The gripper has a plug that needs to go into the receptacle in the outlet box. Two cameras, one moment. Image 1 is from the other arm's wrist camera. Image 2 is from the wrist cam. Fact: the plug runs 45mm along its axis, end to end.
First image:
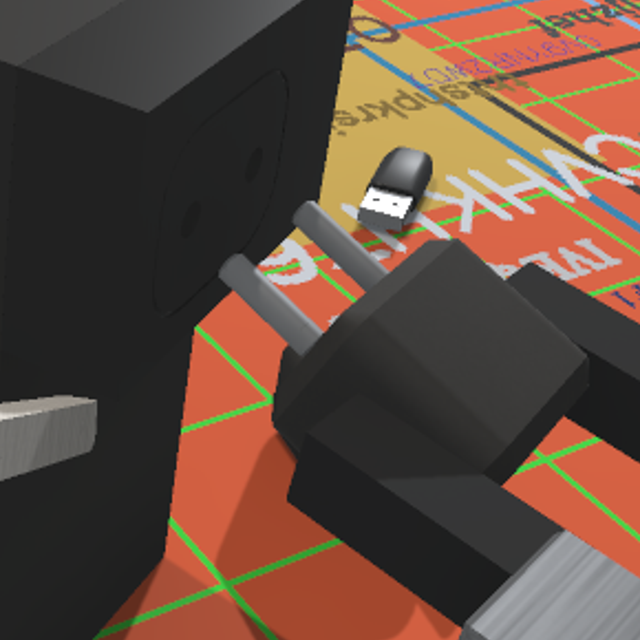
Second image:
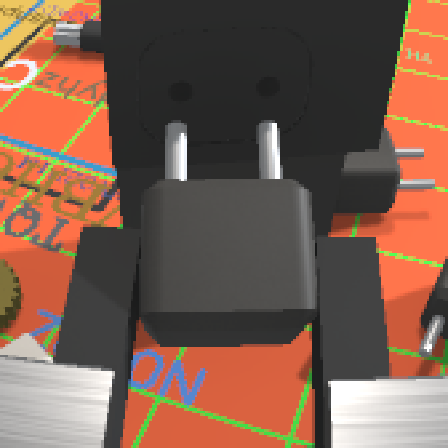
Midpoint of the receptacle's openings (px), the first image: [223, 191]
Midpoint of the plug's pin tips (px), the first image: [265, 235]
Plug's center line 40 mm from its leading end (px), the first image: [483, 442]
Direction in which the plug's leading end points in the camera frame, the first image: [-0.69, -0.67, 0.27]
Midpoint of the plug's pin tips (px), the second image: [222, 124]
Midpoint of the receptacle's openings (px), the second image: [224, 89]
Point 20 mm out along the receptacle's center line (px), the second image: [239, 150]
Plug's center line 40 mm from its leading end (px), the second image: [227, 314]
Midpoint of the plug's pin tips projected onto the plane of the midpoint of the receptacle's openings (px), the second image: [217, 102]
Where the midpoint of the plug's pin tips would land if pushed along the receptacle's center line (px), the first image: [215, 216]
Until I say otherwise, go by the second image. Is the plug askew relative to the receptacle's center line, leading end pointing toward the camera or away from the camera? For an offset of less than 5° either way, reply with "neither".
Toward
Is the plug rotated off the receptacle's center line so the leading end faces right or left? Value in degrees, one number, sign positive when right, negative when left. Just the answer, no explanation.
10
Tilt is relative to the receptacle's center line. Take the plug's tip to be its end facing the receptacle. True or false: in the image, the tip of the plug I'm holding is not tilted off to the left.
True
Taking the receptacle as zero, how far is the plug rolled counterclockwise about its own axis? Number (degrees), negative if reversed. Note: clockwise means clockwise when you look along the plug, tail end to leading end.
1
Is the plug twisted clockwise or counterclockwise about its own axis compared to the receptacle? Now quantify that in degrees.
Counterclockwise, 1°
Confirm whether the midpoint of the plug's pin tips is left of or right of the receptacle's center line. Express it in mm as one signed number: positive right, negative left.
-2
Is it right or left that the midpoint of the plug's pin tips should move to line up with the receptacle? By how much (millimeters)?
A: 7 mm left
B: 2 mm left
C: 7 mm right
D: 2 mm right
D
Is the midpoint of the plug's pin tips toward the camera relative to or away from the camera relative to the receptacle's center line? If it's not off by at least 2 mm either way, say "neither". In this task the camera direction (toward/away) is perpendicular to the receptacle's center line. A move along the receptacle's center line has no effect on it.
Away
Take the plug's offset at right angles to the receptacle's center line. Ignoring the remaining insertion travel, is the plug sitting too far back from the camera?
Yes.
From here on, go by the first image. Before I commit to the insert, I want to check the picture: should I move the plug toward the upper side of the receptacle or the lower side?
Move it toward the upper side in the picture.
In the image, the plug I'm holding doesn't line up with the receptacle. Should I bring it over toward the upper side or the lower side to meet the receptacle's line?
upper
